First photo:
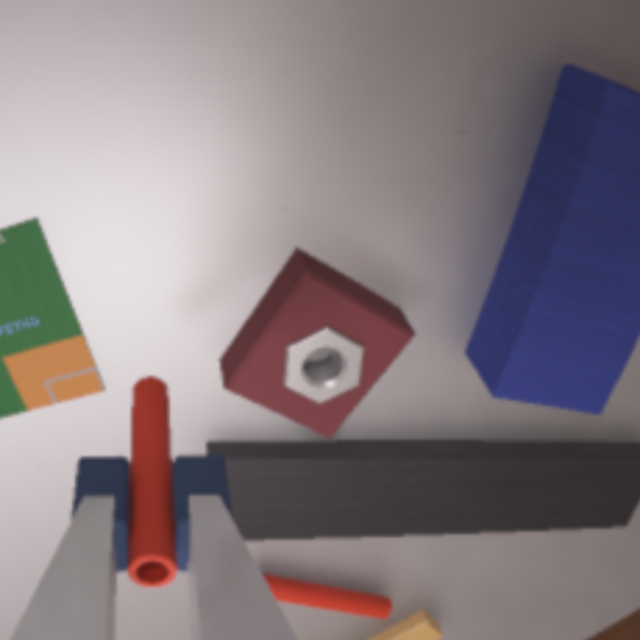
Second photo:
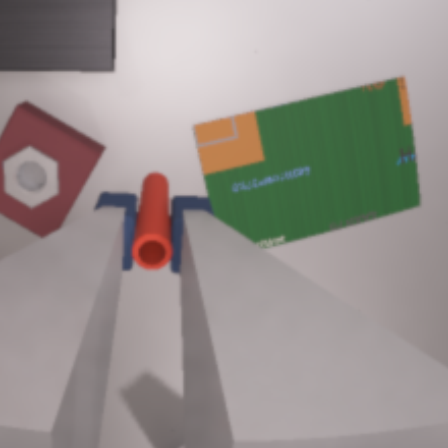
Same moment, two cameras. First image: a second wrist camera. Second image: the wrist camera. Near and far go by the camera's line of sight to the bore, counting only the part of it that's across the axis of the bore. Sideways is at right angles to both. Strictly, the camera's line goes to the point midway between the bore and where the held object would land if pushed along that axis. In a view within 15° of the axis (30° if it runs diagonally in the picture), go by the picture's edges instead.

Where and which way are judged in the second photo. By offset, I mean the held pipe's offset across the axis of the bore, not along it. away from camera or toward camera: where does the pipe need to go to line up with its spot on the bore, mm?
away from camera, 21 mm
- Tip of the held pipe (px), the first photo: (150, 391)
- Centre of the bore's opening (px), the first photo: (324, 367)
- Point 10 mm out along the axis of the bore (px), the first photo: (332, 390)
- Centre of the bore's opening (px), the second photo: (30, 178)
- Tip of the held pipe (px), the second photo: (155, 185)
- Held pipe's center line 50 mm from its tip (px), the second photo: (152, 241)
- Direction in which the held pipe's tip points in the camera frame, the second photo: [0.04, -0.18, 0.98]
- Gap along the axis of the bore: 0.8 cm
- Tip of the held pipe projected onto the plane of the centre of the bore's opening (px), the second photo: (155, 178)
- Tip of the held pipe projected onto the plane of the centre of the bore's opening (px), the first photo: (150, 373)

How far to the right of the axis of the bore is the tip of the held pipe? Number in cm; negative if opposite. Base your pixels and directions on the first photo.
-4.3

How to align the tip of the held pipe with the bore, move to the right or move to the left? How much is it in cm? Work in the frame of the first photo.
Right, 4.3 cm
